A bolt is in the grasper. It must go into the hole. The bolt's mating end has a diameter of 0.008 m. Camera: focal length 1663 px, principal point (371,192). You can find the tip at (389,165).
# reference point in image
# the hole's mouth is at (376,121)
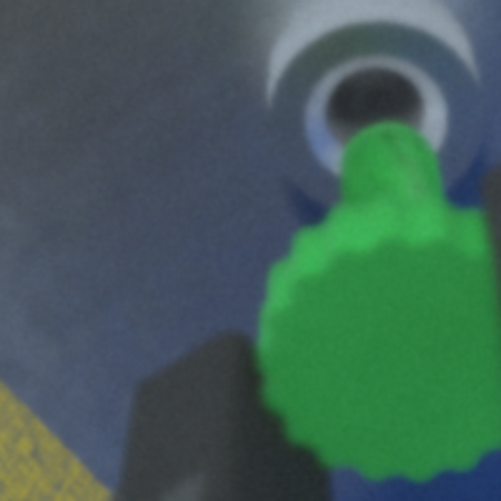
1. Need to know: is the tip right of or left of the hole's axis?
right
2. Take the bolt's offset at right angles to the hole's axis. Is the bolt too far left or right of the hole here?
right
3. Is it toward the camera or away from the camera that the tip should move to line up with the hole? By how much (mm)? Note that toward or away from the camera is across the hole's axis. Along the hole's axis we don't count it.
0 mm
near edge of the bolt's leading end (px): (384,123)
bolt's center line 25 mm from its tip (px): (403,336)
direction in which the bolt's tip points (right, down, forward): [-0.03, -0.47, 0.88]
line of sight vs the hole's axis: 26 degrees
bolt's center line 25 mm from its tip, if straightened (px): (408,334)
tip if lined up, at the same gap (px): (380,169)
